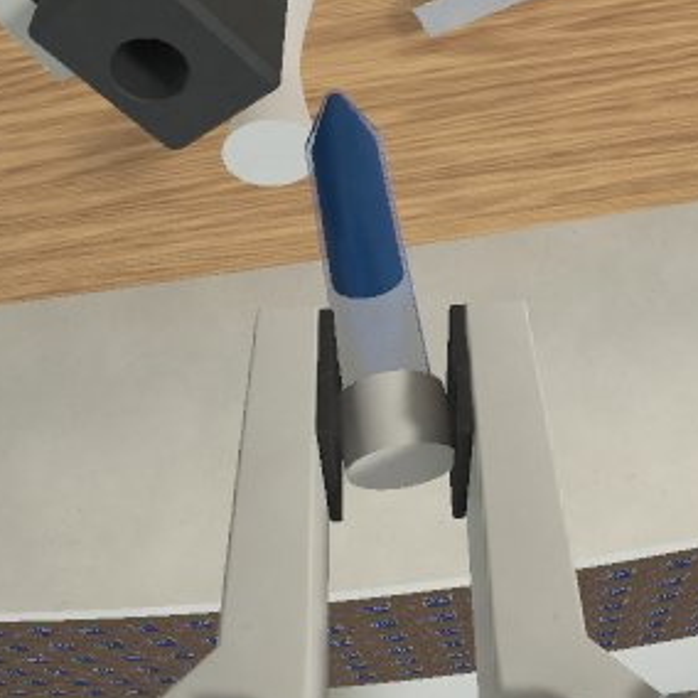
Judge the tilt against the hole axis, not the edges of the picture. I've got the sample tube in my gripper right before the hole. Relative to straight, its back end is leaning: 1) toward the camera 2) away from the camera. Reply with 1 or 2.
2

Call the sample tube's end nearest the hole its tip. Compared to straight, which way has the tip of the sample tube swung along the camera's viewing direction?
Toward the camera

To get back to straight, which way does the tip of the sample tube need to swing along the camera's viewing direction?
Away from the camera

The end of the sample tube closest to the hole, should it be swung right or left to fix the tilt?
It should be swung right.

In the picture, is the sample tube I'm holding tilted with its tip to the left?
Yes

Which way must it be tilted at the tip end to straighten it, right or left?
right

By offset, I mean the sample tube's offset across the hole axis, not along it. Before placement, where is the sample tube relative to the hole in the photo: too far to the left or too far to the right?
It's too far to the right.

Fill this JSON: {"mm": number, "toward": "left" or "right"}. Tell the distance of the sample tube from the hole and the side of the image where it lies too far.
{"mm": 30, "toward": "right"}
